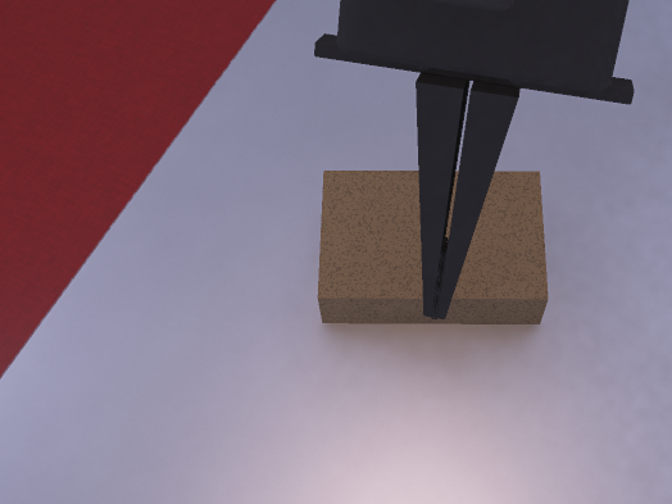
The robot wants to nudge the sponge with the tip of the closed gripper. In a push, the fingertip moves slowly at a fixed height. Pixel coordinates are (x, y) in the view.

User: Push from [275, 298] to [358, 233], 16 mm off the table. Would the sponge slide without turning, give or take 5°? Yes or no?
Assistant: No

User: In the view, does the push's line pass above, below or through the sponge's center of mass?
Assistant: Above it

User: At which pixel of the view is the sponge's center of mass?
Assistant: [431, 247]

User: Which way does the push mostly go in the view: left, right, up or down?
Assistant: right
